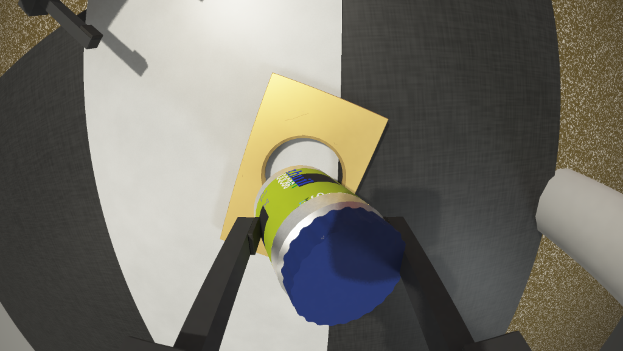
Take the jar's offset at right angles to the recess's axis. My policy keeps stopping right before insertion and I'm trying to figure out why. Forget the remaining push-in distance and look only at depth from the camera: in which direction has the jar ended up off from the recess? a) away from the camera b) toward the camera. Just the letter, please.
a
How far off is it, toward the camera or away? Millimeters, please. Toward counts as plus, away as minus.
-7 mm
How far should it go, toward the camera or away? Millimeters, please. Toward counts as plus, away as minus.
+7 mm
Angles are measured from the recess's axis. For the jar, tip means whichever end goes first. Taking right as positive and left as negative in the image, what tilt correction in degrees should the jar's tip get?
21°
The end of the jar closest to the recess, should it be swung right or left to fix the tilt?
It should be swung right.
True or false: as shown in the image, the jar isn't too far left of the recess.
False
